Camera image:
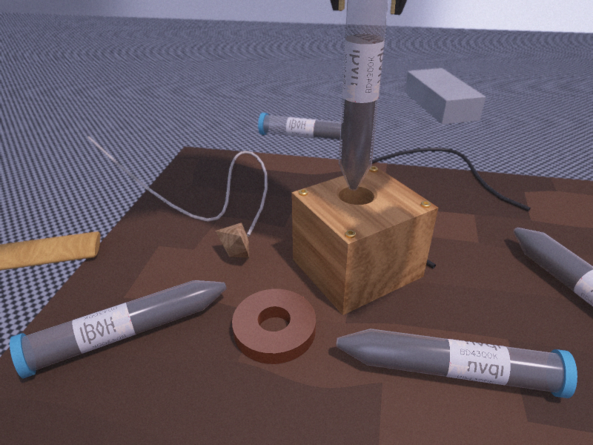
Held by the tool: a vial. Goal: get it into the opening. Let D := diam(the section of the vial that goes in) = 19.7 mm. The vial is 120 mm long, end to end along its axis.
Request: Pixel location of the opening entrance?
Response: (356, 193)
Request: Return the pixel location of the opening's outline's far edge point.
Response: (357, 184)
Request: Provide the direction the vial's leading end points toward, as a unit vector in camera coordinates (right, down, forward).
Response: [0.01, 0.80, 0.59]
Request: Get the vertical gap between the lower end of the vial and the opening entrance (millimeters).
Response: 7.7
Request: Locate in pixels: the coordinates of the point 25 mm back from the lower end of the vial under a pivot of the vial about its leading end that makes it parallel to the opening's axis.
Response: (355, 152)
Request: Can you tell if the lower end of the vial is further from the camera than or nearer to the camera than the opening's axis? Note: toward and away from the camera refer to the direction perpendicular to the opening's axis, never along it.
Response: nearer
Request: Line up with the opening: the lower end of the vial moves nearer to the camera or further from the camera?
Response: further
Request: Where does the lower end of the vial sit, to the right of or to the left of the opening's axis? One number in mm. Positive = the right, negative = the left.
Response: -2.4
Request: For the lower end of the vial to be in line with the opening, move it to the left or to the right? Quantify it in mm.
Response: 2.4 mm right
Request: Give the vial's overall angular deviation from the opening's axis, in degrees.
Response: 0
